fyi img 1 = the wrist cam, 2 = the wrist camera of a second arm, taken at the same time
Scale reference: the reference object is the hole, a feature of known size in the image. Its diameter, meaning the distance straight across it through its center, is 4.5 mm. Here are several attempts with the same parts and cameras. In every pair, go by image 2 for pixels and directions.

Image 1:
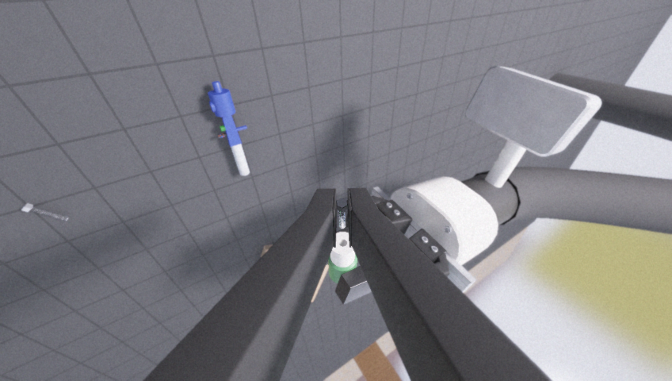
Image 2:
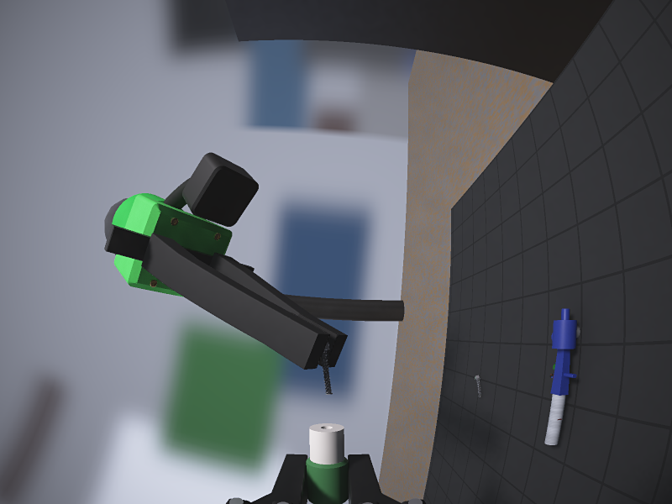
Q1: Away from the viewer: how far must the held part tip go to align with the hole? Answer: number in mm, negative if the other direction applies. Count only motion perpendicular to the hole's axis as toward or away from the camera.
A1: 0
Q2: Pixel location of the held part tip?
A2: [329, 394]
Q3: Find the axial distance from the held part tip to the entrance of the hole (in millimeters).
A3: 14 mm

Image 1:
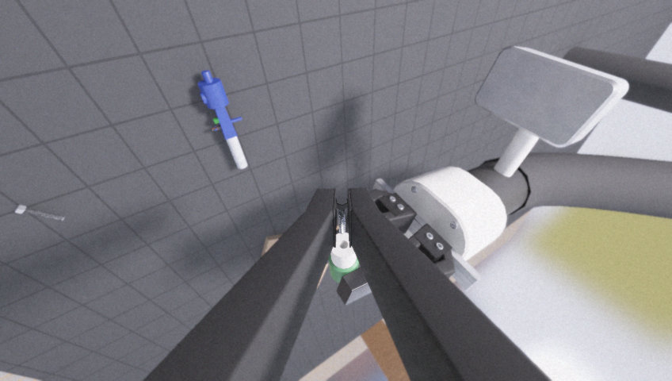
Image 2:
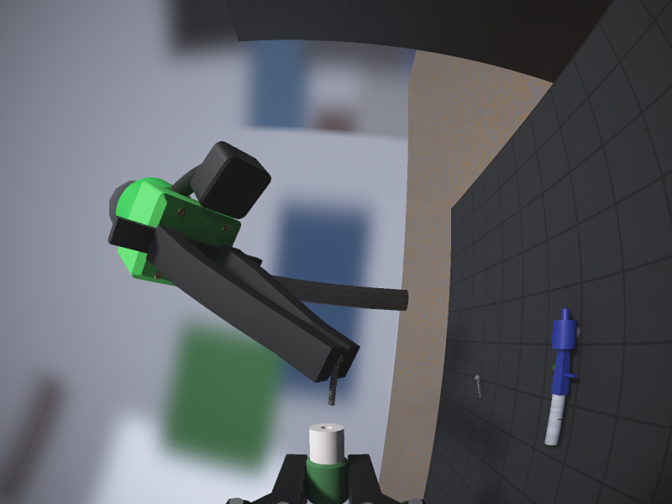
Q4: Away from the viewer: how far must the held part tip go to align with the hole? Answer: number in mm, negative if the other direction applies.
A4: 0
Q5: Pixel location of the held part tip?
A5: [330, 404]
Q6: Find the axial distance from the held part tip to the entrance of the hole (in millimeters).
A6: 9 mm

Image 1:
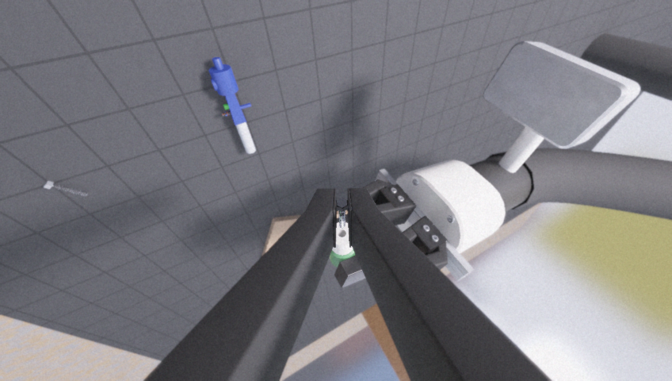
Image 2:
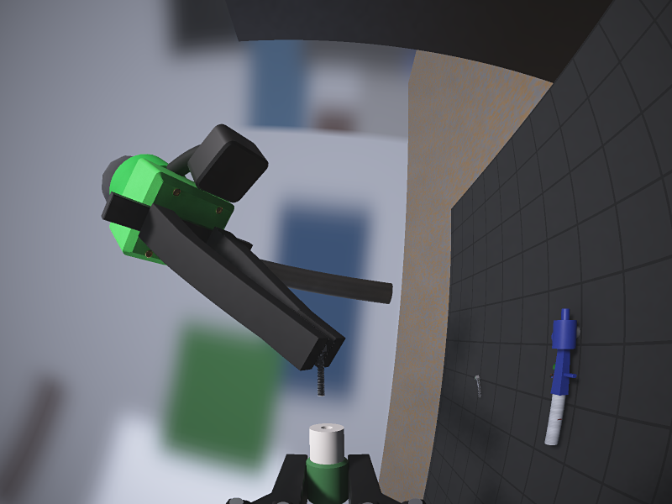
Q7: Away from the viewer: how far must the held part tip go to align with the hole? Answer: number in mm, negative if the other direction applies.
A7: -1
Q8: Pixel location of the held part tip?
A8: [321, 395]
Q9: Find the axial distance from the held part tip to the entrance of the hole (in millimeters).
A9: 13 mm
